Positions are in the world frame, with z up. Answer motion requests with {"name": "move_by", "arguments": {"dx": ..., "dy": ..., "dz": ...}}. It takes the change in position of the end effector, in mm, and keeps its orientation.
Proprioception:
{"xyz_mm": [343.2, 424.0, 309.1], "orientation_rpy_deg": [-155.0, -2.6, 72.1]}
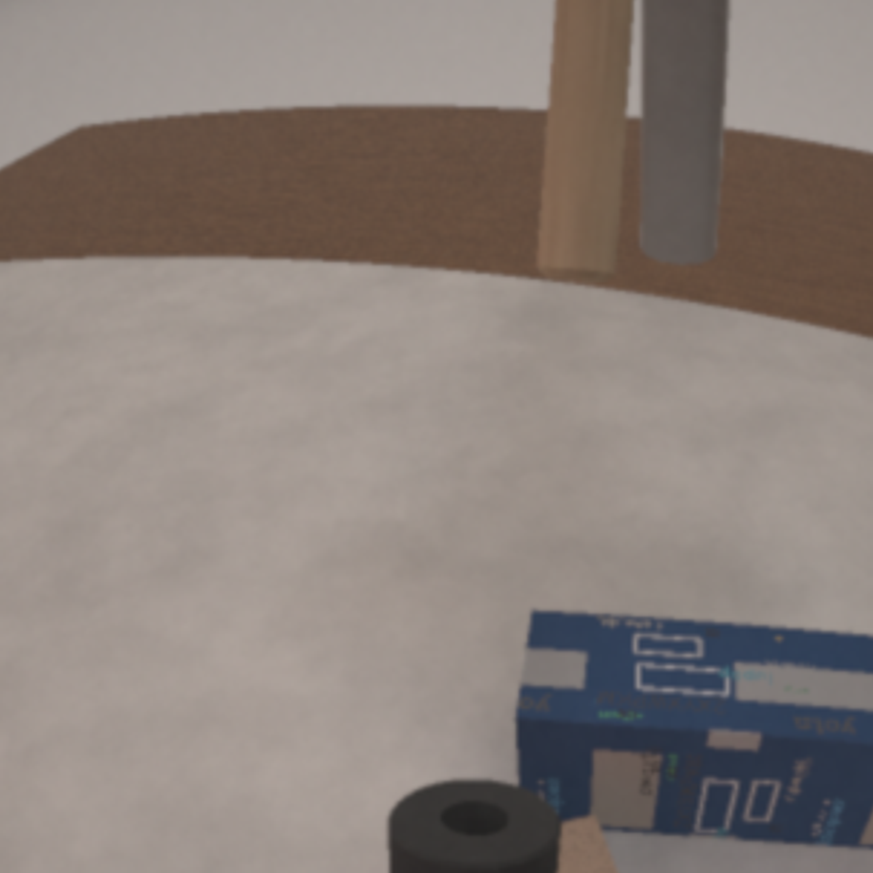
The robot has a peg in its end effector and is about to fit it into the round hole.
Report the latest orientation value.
[-155.0, -2.6, 72.1]
